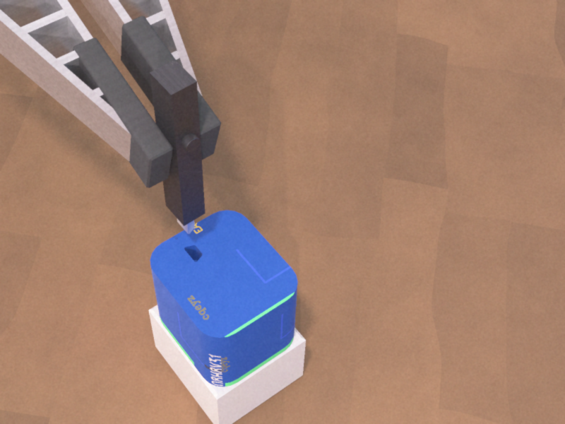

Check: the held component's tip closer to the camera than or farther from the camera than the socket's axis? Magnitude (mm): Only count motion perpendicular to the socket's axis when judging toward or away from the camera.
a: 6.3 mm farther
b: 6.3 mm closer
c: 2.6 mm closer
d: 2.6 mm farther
d
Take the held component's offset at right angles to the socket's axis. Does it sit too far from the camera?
Yes.
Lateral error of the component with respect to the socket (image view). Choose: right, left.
Left
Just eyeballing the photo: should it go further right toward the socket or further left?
It should go further right.
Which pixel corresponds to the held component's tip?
(186, 225)
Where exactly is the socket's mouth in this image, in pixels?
(194, 252)
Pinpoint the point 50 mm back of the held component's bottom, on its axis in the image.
(176, 107)
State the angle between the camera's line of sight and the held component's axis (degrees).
35 degrees
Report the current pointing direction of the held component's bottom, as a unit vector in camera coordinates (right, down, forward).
[-0.03, 0.59, 0.81]
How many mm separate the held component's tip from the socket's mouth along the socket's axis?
10.3 mm
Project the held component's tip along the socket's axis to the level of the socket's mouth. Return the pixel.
(189, 245)
